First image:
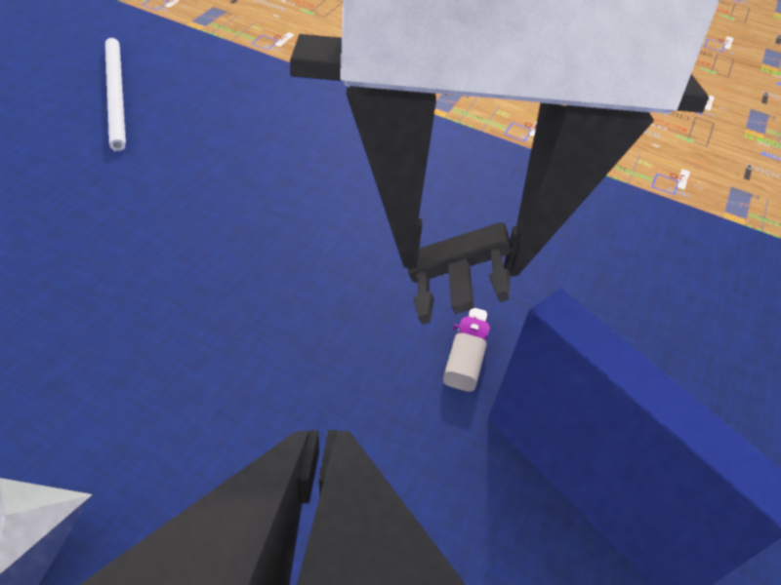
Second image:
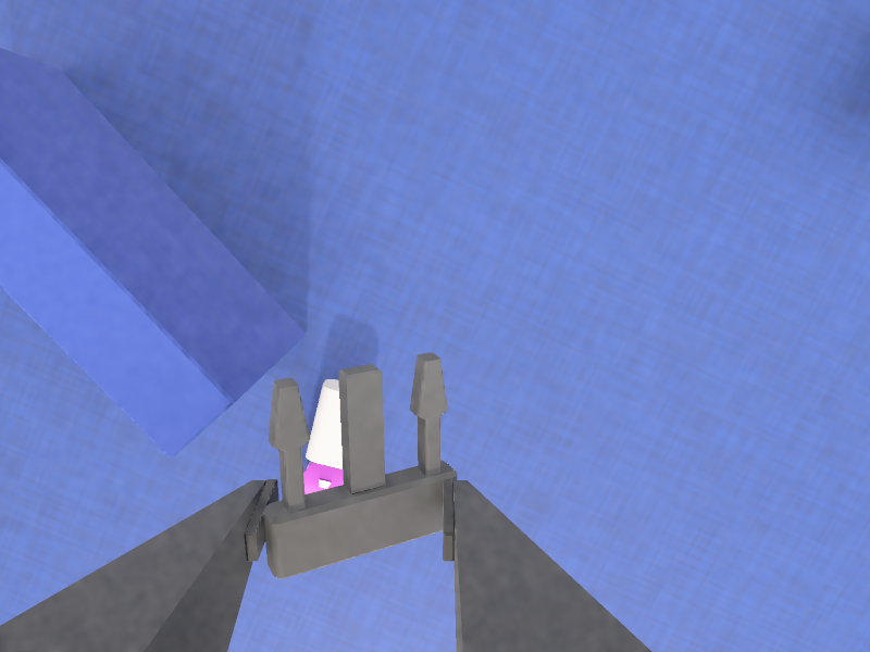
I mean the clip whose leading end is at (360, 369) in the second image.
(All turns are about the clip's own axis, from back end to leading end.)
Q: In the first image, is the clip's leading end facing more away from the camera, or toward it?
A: toward

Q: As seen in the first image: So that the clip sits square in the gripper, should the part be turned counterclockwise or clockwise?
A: clockwise

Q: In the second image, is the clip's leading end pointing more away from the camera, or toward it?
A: toward

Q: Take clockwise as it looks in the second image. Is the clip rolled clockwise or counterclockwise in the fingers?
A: counterclockwise

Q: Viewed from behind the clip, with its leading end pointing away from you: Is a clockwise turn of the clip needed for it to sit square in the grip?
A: no
